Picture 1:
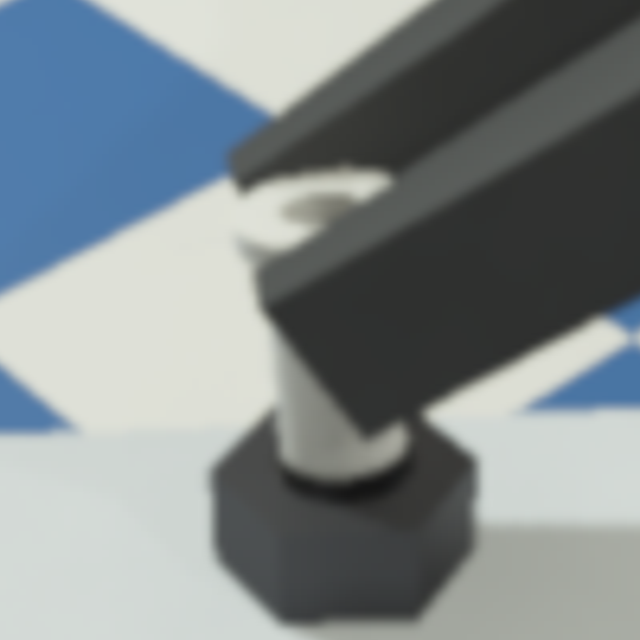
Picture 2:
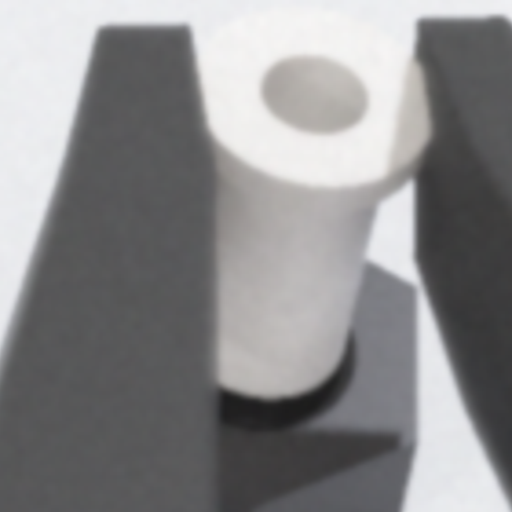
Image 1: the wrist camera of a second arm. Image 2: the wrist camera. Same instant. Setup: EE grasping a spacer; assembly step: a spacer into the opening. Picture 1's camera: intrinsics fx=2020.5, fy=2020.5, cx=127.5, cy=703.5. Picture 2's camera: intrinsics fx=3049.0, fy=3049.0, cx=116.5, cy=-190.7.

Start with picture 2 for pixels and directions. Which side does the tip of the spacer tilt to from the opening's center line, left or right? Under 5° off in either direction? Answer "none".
none
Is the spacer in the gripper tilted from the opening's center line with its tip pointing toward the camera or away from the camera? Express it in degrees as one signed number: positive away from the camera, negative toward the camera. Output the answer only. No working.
-5
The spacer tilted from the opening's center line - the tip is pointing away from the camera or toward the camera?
Toward
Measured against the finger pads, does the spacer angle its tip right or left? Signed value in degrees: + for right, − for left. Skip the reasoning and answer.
-6
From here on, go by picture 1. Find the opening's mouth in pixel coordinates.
[343, 463]
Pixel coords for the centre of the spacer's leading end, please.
[343, 444]
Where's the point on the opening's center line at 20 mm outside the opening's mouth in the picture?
[342, 210]
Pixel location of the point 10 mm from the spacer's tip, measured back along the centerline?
[331, 318]
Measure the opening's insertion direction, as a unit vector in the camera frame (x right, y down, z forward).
[0.07, 0.76, 0.65]
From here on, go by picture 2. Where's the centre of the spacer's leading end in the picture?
[261, 329]
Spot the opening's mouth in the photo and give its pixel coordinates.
[259, 348]
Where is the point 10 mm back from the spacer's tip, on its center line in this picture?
[289, 204]
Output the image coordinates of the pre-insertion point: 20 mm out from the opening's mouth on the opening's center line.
[295, 113]
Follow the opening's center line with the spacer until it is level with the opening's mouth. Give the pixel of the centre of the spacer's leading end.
[258, 348]
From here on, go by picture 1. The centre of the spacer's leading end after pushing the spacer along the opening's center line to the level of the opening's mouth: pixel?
[343, 464]
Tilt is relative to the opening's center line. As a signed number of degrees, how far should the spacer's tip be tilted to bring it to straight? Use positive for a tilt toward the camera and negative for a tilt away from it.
-3°
